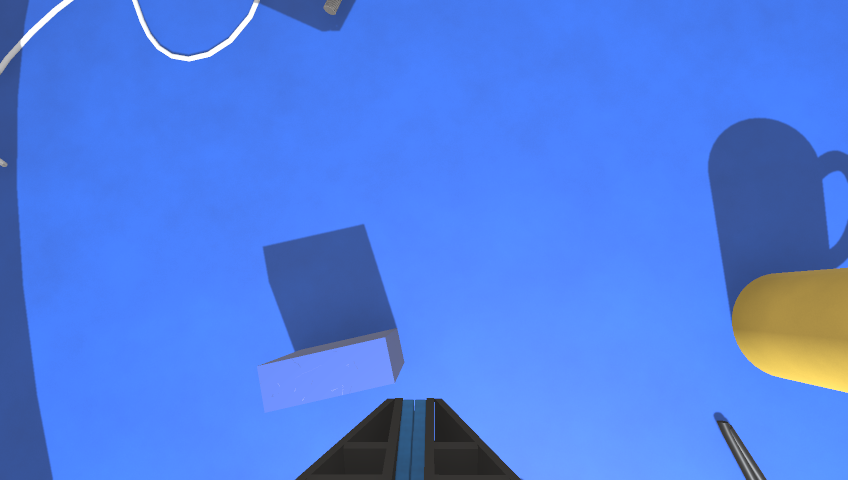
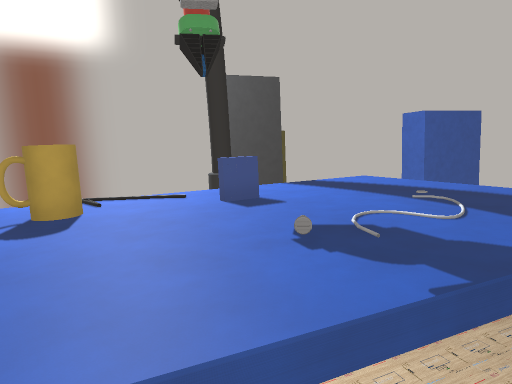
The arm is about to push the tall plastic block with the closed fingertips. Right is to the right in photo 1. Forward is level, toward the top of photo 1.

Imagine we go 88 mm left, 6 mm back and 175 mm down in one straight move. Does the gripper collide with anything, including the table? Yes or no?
Yes
